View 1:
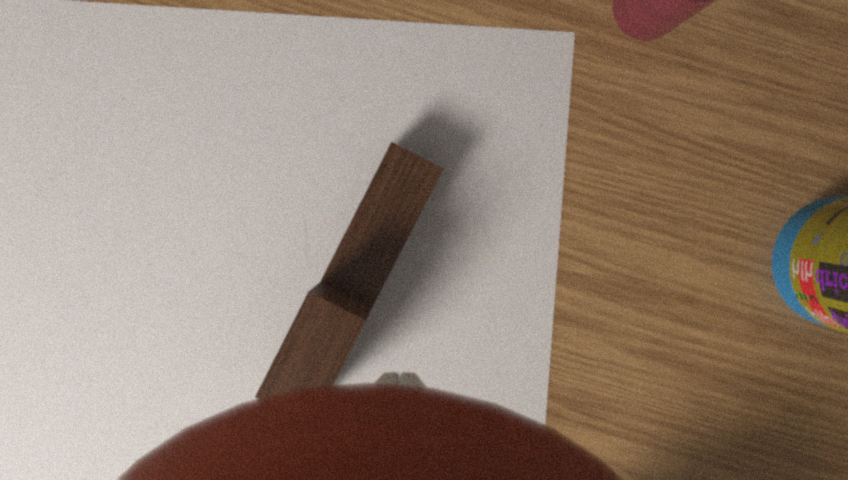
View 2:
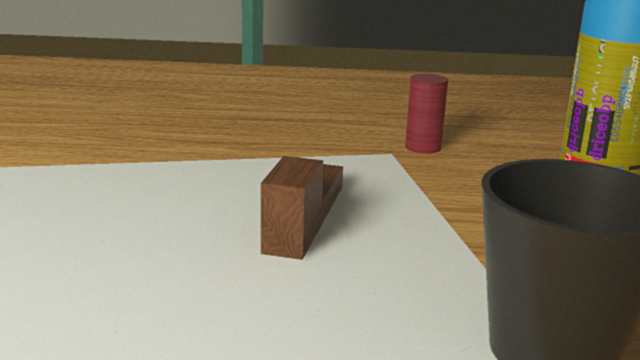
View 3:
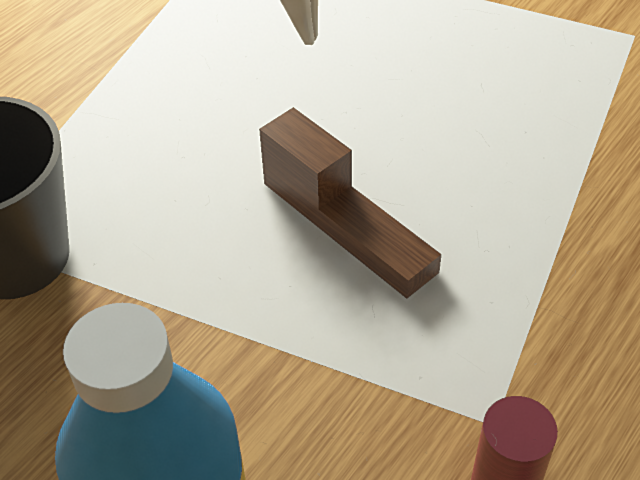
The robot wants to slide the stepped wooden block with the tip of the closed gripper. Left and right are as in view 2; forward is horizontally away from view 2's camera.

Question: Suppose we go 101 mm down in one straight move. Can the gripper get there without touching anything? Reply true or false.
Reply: true
